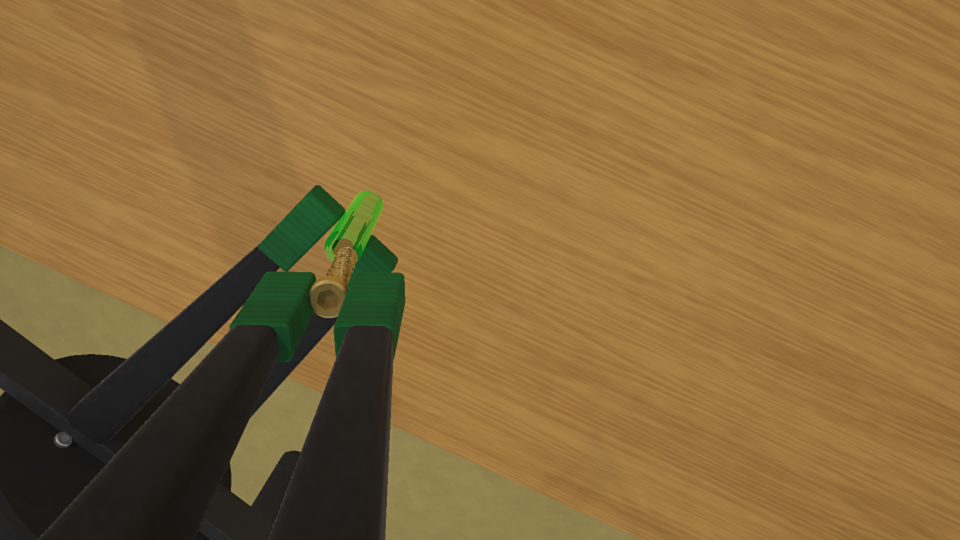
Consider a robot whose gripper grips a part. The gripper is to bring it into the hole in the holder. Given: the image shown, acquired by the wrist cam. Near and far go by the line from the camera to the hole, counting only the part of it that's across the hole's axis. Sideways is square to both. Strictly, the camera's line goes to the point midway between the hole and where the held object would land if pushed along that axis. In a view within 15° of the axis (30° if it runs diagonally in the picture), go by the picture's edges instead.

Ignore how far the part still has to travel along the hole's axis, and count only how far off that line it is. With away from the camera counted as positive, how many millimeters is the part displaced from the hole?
1 mm

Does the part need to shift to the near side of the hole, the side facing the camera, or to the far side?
near

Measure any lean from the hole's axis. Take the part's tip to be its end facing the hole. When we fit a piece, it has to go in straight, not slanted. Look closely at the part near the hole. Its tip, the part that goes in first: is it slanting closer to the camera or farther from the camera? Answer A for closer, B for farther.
B

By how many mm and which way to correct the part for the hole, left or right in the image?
2 mm left

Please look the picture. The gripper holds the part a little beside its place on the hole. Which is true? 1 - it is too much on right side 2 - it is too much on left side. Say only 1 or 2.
1
